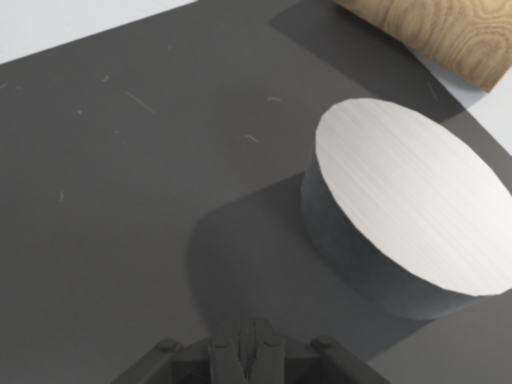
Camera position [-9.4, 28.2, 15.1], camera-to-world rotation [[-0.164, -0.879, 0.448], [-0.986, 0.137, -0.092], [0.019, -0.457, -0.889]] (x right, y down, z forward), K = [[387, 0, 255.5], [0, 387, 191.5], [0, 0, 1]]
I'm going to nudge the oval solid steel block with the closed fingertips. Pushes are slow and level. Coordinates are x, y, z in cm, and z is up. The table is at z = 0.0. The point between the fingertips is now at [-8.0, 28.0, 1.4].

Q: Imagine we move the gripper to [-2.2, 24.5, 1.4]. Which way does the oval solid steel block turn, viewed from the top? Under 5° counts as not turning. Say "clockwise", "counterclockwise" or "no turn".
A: clockwise

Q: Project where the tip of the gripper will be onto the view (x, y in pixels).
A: [310, 176]

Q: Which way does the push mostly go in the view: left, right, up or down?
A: up

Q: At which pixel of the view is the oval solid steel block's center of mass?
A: [393, 211]

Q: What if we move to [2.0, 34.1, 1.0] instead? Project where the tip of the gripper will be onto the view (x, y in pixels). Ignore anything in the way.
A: [76, 128]
